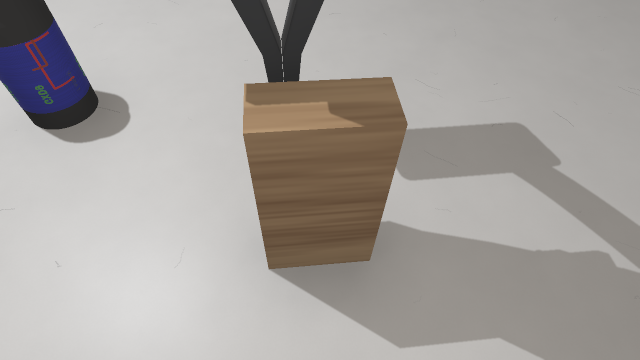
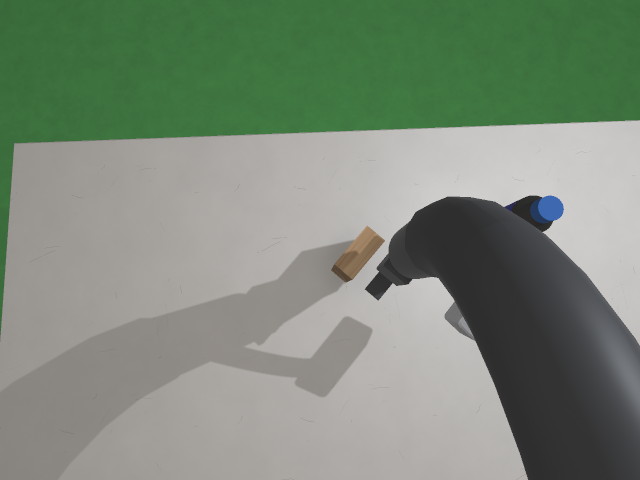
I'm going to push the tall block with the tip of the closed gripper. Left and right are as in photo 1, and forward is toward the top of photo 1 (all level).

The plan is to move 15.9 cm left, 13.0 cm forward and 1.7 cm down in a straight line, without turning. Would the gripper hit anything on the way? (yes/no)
no
